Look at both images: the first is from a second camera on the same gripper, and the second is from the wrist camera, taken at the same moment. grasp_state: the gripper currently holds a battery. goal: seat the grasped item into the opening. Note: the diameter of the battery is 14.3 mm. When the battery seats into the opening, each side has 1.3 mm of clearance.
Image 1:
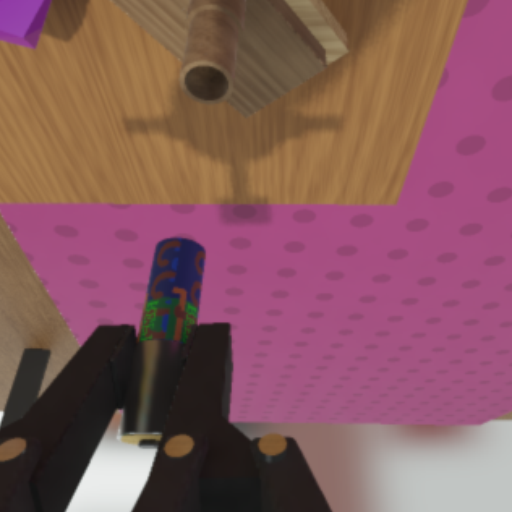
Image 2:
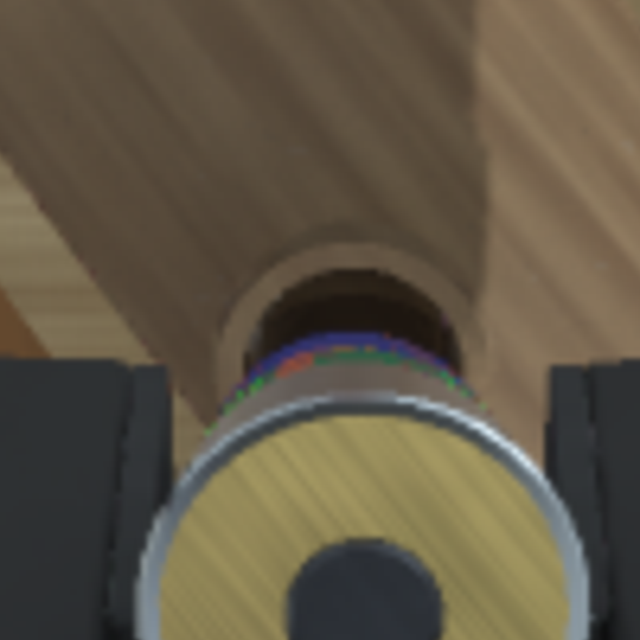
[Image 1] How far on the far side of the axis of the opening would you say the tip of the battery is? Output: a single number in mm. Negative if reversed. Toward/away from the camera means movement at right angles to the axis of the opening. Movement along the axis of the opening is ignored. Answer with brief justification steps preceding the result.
Tip at (181, 249), opening at (206, 83)
Gap along the axis ≈ 75.9 mm
Pushed straight in, it lands at (205, 80)
Its miss has a component of 2.8 px to the near side
Scale that way ≈ 2.06 px/mm
Offset = 2.8 / 2.06 = 1.4 mm
=> -1.4
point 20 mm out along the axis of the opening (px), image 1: (201, 119)
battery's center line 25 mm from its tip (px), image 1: (167, 333)
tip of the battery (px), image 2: (352, 473)
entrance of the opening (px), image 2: (353, 376)
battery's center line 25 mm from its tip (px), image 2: (356, 527)
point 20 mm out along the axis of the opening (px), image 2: (353, 389)
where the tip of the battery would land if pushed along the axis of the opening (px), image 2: (354, 394)
